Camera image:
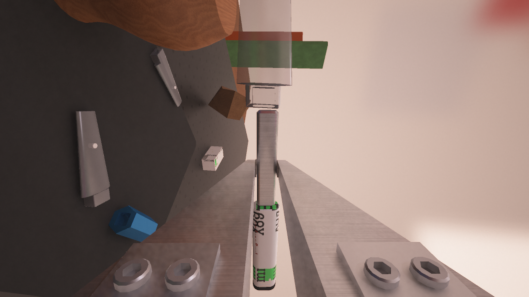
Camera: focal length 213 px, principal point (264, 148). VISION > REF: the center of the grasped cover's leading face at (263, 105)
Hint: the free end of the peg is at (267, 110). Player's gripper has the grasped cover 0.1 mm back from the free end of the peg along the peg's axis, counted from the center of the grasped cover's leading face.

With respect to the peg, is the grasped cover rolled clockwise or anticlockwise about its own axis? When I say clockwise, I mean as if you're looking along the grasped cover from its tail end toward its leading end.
clockwise
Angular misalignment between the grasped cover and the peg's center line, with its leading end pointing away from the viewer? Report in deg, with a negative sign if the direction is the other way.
0
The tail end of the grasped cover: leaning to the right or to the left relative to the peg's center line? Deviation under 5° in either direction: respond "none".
none
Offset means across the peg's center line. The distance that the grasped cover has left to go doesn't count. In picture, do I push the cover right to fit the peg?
Yes
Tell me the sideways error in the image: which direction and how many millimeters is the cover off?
Left, 2.2 mm
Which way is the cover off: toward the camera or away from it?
Away from the camera, 8.6 mm.
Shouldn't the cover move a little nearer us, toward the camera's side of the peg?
Yes
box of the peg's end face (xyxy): [258, 109, 276, 110]
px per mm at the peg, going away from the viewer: 0.5
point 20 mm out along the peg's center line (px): (268, 67)
